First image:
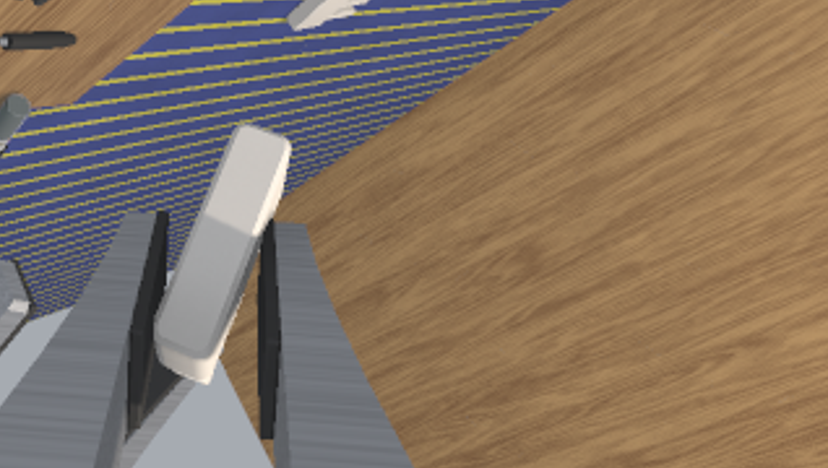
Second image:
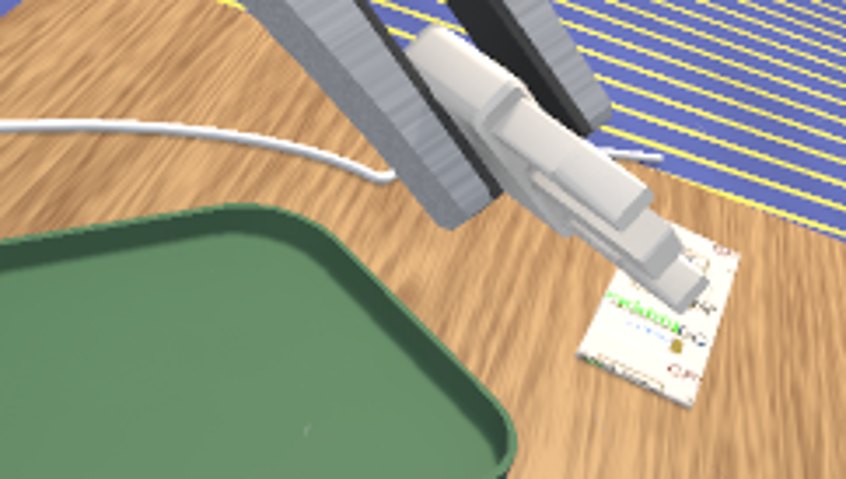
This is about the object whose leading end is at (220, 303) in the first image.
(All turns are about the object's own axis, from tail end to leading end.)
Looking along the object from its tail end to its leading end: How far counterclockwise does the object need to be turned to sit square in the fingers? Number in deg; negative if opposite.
+18

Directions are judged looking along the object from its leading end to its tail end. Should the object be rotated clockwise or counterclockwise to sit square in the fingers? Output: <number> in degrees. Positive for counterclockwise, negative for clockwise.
-18

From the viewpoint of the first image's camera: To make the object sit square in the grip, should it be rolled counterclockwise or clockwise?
counterclockwise

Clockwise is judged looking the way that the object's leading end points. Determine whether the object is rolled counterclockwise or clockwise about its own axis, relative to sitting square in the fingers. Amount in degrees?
clockwise, 18°
